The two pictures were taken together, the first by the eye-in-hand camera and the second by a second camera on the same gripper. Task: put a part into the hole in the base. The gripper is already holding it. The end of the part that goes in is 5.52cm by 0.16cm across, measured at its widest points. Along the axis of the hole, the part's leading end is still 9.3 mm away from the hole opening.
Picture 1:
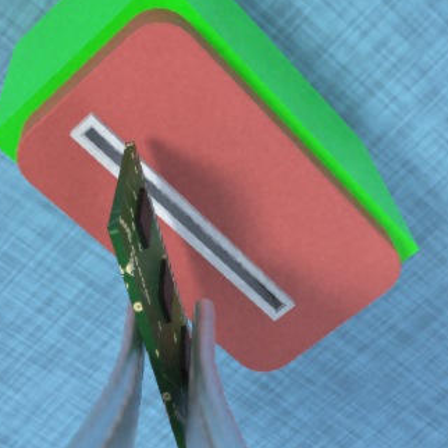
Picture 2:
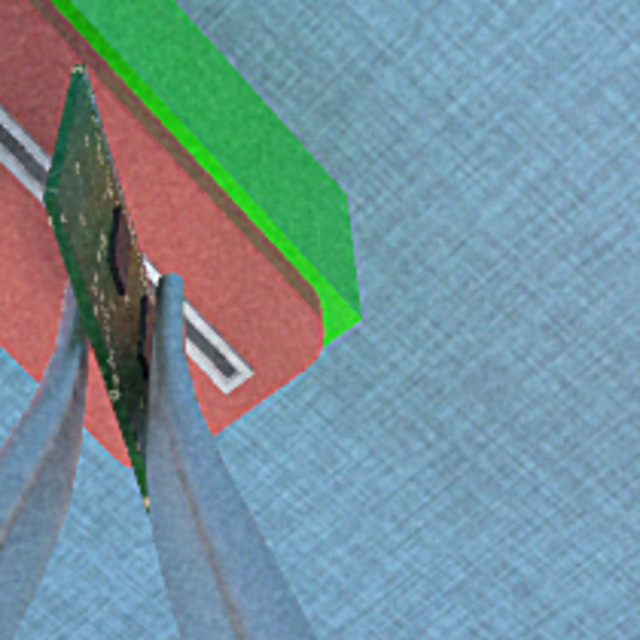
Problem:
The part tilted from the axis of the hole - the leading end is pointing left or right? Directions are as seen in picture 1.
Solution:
Right
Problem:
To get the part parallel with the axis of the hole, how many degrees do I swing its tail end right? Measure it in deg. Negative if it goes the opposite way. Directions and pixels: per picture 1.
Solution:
3
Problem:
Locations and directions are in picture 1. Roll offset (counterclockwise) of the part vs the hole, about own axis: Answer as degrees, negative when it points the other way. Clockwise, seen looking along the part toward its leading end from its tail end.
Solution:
-28
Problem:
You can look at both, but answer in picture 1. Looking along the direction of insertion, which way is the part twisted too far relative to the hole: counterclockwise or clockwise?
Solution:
clockwise
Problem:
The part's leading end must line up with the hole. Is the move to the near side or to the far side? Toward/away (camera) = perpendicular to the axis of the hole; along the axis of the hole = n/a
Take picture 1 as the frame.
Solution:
Near side
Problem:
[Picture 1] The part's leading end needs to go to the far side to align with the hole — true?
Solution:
No
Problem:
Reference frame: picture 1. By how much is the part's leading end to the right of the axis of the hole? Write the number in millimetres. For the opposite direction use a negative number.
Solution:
-5
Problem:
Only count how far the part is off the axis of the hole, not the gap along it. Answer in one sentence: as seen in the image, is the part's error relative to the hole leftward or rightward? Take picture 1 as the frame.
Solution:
Its error is leftward.
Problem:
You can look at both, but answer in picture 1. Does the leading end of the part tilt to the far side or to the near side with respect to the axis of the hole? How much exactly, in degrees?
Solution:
6 degrees to the far side
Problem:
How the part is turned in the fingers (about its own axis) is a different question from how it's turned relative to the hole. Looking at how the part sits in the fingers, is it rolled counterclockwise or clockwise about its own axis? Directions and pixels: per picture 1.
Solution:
Counterclockwise
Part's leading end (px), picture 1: (169, 275)
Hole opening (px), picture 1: (189, 225)
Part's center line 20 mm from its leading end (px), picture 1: (166, 327)
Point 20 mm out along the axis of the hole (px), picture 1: (196, 280)
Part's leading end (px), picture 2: (132, 241)
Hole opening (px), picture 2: (110, 249)
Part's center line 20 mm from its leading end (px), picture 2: (126, 318)
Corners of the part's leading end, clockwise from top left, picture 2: (74, 70), (86, 67), (183, 391), (173, 393)
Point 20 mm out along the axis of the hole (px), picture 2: (91, 308)
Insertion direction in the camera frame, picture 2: [0.10, -0.37, 0.92]
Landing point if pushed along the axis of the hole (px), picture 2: (139, 217)
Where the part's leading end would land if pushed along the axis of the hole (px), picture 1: (167, 250)
